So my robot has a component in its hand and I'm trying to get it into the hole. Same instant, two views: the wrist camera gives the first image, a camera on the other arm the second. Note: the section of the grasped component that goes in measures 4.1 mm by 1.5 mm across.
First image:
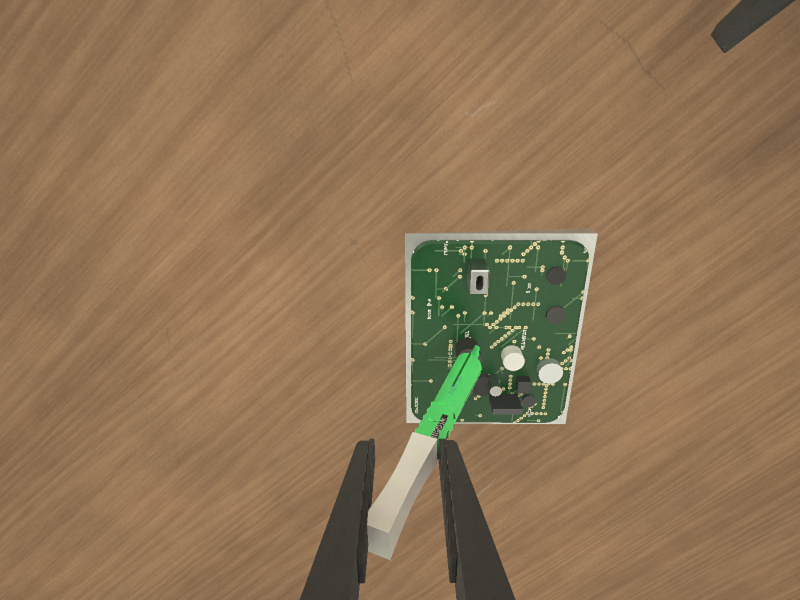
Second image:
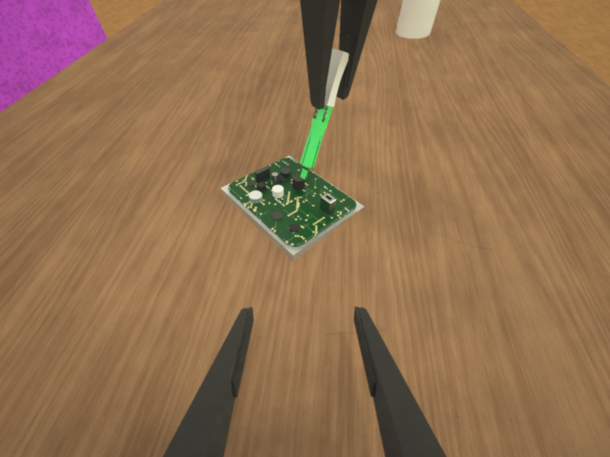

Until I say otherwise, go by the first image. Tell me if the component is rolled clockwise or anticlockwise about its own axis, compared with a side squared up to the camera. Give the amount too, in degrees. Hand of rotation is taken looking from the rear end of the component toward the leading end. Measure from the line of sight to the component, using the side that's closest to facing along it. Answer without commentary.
Anticlockwise, 20°
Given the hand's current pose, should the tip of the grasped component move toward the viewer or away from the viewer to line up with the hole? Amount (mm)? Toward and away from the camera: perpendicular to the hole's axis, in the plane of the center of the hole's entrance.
Toward, 20.9 mm
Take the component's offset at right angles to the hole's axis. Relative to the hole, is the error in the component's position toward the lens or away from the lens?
Away from the lens
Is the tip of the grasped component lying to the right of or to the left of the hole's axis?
Left
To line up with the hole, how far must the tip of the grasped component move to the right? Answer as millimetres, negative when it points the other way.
5.8
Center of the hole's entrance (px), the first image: (479,283)
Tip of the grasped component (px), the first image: (476,350)
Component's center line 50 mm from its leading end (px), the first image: (413,468)
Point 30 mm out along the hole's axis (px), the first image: (495,333)
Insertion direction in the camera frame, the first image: [0.02, -0.42, 0.91]
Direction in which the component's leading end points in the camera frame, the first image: [0.39, -0.43, 0.81]
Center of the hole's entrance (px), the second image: (328,197)
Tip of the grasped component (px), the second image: (302,177)
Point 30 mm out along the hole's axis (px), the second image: (334,152)
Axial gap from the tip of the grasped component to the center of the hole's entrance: 1.3 mm
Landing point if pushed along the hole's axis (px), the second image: (302,179)
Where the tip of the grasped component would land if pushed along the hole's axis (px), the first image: (476,348)
